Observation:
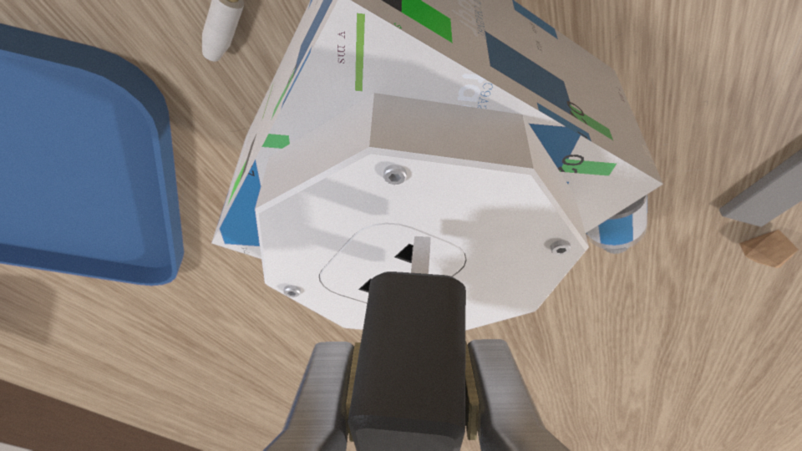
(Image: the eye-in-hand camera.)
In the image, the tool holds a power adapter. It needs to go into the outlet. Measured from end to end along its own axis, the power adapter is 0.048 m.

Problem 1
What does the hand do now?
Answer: Tilt the power adapter's tail end 4.2° right and 2.9° farther from the camera, pivoting on its tip. Twist it 32.6° clockwise, as seen from its tail end. Shift the power adapter 9 mm left and 13 mm farther from the camera. Then guide it straight in.
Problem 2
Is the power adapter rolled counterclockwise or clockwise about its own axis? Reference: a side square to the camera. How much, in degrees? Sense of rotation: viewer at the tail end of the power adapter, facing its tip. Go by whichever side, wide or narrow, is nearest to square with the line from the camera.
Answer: 1.6° counterclockwise
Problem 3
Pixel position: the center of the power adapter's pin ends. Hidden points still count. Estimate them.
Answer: x=421, y=269
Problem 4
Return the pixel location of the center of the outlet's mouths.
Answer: x=390, y=271
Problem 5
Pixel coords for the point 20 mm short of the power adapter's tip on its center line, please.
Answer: x=416, y=337
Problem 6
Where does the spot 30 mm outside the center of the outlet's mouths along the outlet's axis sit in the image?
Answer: x=386, y=369
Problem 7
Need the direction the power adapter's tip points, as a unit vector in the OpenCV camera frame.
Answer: [0.09, -0.76, 0.65]
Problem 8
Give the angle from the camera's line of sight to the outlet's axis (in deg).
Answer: 58.0
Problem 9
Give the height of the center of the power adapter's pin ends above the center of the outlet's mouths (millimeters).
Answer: 7
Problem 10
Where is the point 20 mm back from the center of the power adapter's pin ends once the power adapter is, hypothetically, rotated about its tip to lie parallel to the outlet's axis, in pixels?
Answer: x=422, y=339
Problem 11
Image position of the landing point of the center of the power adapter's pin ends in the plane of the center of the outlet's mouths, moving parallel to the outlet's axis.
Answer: x=421, y=246
